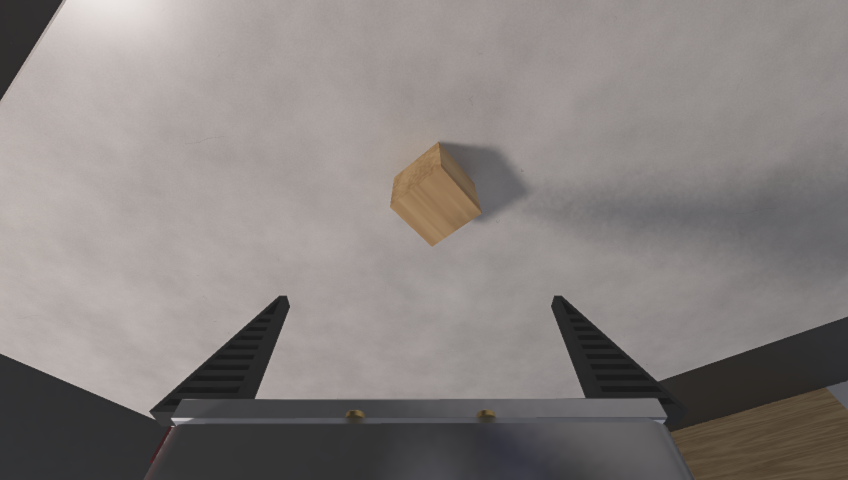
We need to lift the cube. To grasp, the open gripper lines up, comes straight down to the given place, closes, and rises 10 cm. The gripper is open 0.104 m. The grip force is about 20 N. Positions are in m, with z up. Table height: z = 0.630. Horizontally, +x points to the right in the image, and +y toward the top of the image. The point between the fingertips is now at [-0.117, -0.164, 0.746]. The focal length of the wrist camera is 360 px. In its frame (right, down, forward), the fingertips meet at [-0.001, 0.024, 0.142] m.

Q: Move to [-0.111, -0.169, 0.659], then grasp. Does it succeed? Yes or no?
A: Yes
